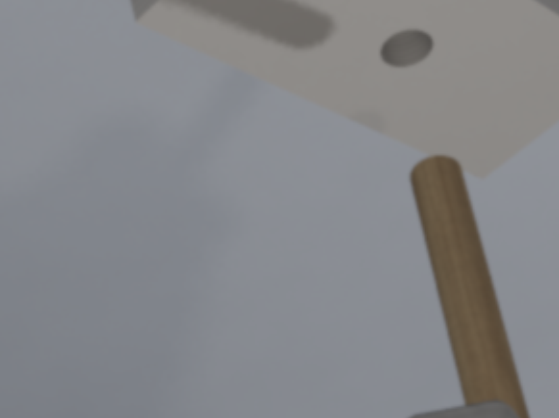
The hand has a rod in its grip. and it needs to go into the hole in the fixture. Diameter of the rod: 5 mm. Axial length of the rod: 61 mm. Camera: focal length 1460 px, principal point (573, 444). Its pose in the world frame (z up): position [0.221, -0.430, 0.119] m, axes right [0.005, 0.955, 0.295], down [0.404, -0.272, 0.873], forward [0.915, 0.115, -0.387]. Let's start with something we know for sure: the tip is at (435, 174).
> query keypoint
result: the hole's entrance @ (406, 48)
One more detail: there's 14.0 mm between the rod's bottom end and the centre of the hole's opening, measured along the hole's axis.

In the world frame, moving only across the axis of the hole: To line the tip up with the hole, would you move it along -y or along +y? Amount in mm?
1 mm +y
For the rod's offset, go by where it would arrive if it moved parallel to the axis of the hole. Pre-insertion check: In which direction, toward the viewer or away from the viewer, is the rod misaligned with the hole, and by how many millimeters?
Away from the viewer, 1 mm
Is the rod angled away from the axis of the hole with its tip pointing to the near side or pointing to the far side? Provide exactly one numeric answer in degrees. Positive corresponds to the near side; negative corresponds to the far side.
-9
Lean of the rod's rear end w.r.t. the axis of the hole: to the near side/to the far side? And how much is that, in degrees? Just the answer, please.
9° to the near side
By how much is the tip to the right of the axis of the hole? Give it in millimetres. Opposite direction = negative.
-1
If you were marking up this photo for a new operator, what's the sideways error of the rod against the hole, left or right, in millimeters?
Left, 1 mm
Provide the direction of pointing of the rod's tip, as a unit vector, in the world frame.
[0.15, 0.06, -0.99]
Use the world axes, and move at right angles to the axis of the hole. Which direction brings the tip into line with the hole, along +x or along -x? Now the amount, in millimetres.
1 mm -x
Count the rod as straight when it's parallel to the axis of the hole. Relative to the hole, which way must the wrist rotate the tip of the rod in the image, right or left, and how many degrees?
Left, 2 degrees
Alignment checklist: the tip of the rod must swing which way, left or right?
left
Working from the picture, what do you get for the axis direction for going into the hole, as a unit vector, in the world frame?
[0.00, 0.00, -1.00]
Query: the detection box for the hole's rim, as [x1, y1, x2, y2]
[380, 29, 432, 66]
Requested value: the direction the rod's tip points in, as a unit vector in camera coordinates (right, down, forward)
[-0.24, -0.82, 0.53]
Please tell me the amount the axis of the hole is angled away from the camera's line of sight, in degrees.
51
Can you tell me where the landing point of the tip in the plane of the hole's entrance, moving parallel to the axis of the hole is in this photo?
(398, 59)
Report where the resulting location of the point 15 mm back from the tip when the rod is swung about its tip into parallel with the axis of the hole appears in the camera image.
(479, 308)
